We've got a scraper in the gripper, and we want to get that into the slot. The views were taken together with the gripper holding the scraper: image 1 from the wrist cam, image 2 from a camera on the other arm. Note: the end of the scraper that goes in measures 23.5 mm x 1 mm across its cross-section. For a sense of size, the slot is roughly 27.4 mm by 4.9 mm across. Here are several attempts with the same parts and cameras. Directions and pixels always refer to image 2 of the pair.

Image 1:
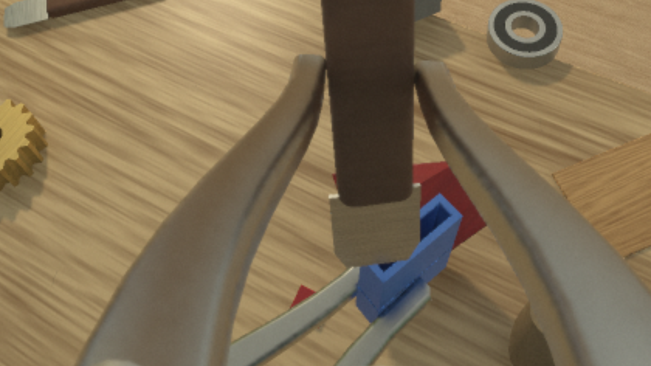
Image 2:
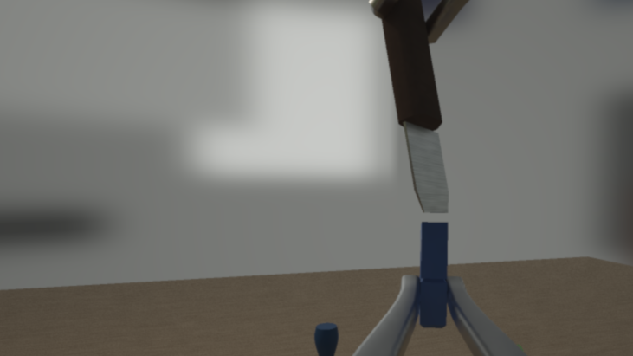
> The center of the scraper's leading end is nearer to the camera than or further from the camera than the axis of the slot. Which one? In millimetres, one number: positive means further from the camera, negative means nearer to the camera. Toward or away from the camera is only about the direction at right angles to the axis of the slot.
-15
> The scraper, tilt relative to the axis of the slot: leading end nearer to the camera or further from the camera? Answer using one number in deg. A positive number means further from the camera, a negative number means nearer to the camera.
-2
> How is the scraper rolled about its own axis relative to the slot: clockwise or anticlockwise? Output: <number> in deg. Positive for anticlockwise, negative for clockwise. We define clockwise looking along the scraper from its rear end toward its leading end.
-32
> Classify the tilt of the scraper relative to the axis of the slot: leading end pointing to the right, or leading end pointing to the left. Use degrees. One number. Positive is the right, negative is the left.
+11

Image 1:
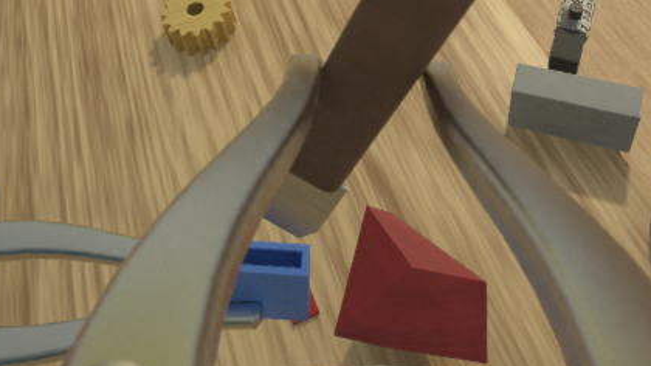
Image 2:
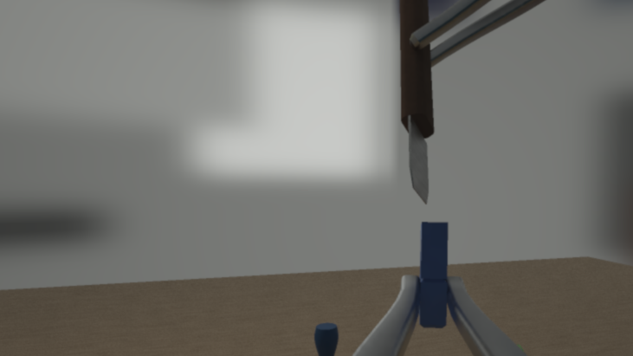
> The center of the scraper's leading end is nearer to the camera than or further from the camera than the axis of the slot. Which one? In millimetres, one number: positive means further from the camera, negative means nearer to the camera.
+5
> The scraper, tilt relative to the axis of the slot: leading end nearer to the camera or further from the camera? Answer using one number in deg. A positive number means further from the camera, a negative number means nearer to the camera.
-19
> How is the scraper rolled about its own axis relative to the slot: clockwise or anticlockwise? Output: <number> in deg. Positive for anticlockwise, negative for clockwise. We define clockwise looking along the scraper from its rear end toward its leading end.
-18
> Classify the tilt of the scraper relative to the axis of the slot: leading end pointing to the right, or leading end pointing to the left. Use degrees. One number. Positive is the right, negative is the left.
+3
